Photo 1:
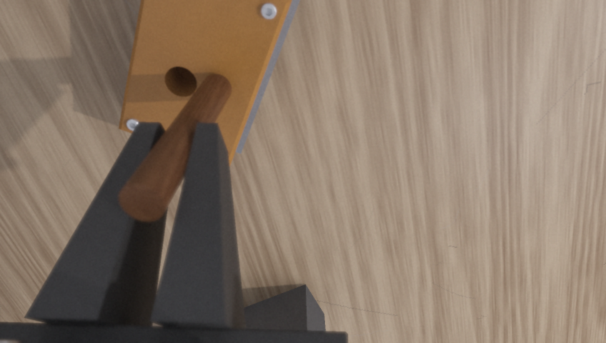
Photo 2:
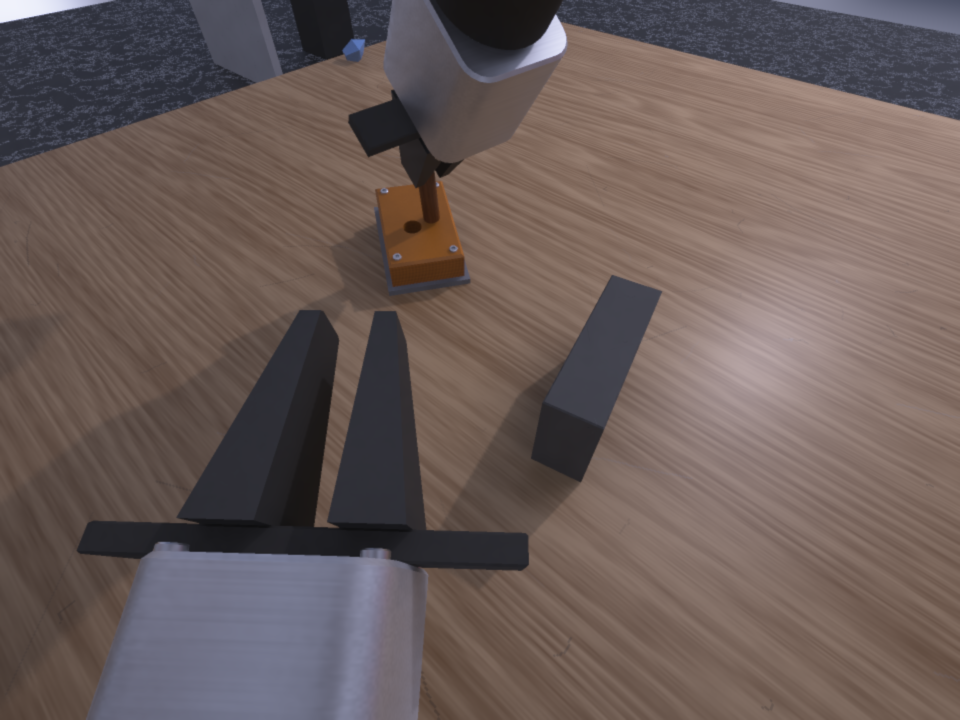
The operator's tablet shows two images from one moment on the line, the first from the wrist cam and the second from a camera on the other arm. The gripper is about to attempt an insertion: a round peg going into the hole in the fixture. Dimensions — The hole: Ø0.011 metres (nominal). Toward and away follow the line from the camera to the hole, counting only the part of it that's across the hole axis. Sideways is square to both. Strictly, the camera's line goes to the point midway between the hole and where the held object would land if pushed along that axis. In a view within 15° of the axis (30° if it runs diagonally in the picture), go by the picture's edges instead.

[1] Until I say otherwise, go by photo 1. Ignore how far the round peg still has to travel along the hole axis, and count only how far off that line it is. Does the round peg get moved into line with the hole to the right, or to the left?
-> left
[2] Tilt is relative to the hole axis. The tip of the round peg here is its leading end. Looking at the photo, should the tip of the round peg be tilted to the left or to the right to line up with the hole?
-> To the left.
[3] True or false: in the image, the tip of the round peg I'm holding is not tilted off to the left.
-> True
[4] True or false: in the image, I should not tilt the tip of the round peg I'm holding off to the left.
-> False
